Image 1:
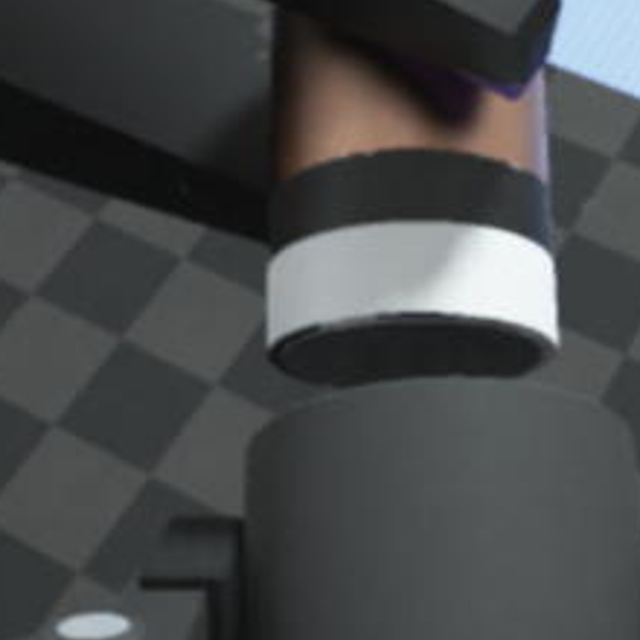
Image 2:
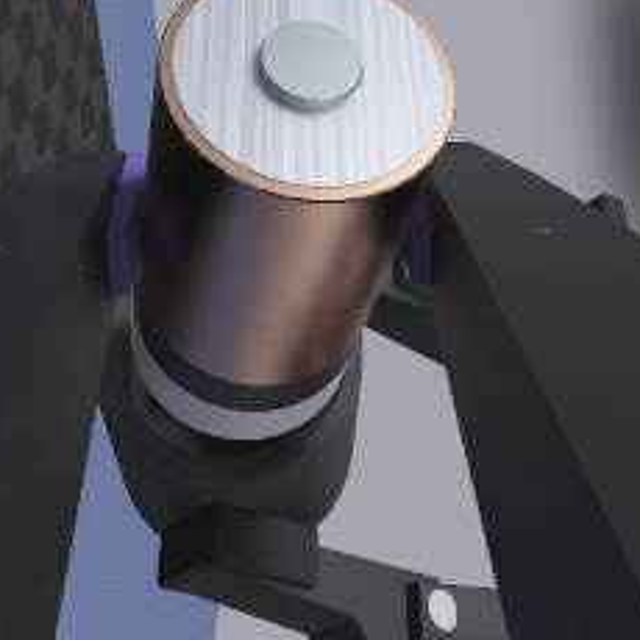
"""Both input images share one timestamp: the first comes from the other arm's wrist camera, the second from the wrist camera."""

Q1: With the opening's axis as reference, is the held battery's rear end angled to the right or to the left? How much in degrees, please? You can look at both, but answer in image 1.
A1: Right, 1°
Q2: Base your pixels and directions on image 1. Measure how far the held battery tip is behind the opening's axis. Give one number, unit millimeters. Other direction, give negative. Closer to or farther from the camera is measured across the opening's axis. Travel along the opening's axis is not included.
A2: -2.2
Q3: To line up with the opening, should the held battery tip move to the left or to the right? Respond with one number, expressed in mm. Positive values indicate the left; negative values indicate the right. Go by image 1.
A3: -2.0
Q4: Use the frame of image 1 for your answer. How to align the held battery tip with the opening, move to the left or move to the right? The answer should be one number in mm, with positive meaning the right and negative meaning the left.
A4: 2.0
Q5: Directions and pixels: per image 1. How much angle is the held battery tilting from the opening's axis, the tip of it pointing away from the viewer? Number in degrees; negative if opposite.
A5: 9
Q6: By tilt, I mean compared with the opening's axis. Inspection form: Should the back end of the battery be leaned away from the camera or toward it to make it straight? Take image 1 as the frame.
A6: The back end should be leaned 9° away from the camera.
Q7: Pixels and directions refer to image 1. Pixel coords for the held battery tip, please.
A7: (412, 359)
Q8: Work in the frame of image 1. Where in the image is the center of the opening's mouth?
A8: (438, 452)
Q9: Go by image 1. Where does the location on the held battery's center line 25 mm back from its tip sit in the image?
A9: (407, 107)
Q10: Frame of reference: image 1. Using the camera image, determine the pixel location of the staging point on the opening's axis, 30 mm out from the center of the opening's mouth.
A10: (425, 165)
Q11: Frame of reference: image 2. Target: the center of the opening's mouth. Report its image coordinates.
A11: (227, 341)
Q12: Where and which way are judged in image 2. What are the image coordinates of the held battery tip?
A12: (240, 329)
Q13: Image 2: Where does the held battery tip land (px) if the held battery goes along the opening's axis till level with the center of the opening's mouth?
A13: (243, 358)
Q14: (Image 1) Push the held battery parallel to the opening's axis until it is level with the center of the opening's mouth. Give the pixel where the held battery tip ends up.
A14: (415, 444)
